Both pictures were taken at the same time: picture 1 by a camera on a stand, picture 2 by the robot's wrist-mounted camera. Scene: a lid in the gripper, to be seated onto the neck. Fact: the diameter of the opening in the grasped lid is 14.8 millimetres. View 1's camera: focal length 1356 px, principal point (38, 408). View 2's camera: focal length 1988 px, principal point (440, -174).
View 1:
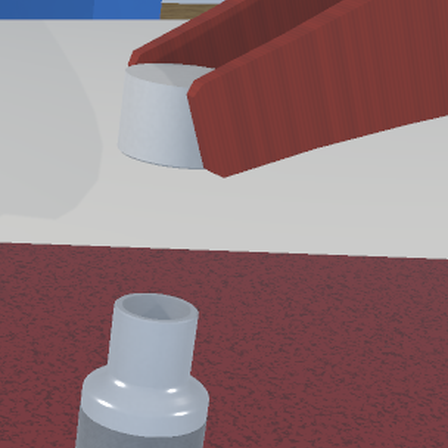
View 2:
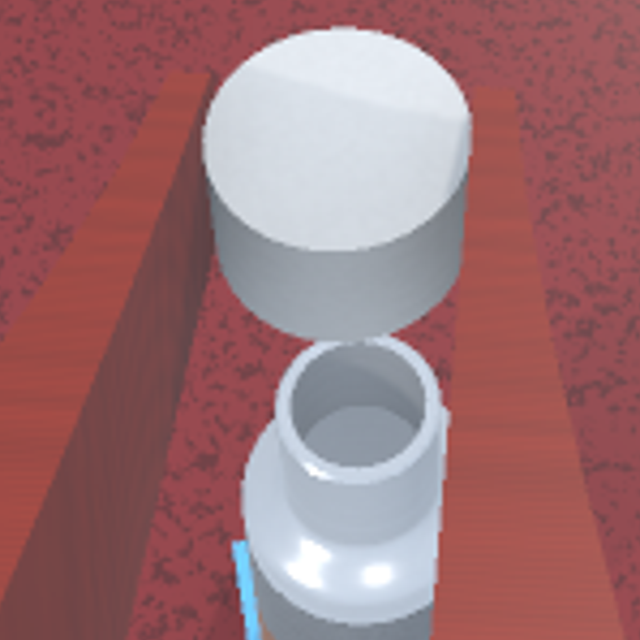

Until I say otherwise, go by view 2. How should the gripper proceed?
It's lined up and straight, so guide it straight on.
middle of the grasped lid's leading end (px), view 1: (177, 153)
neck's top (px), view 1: (156, 307)
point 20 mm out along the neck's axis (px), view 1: (172, 179)
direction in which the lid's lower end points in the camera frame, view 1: [-0.08, 0.91, 0.42]
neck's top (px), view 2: (358, 403)
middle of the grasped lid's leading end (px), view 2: (343, 231)
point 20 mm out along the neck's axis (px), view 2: (350, 262)
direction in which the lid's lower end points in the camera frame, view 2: [0.00, 0.70, 0.71]
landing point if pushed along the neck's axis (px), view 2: (352, 402)
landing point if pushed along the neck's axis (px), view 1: (157, 308)
